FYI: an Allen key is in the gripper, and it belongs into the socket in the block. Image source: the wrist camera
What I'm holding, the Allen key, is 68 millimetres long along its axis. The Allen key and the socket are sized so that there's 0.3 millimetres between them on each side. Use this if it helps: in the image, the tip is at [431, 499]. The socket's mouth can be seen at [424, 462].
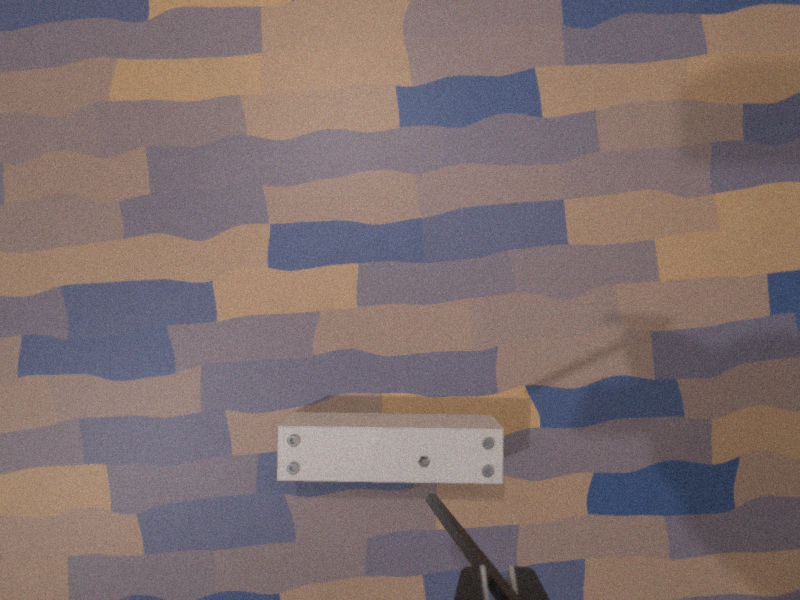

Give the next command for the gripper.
Swing the Allen key's rear end 9° left and 5° away from the camera, pivoting on its tip. Shift the Allen key 0.5 mm left and 2.3 mm away from the camera. Then slide it straight in.
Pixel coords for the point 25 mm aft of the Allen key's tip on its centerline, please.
[453, 528]
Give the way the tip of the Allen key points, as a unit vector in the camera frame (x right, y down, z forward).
[-0.14, 0.12, 0.98]
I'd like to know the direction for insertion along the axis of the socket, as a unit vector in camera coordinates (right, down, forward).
[0.00, 0.02, 1.00]
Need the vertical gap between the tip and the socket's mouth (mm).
42.2
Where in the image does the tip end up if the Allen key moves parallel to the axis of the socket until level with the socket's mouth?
[425, 454]
